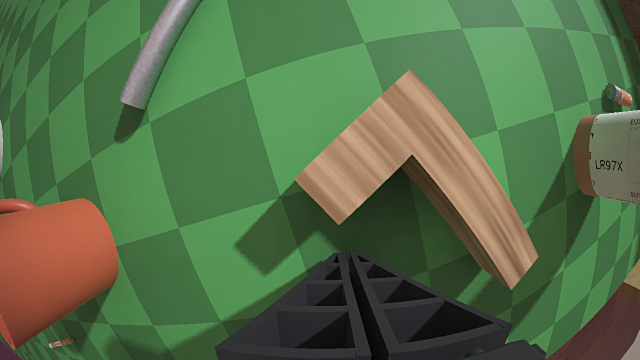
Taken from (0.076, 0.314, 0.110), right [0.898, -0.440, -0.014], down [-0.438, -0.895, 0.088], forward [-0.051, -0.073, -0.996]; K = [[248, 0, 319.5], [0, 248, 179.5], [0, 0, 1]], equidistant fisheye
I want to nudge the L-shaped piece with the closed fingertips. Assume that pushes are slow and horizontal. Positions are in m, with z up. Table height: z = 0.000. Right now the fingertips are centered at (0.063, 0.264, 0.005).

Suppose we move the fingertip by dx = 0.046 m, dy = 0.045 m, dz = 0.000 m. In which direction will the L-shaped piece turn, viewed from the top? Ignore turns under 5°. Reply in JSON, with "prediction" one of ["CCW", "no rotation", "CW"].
{"prediction": "CW"}

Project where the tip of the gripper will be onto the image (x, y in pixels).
(396, 135)

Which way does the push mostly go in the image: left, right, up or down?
up

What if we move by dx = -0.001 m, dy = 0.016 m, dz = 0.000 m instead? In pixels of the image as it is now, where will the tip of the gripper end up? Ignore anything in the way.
(329, 241)
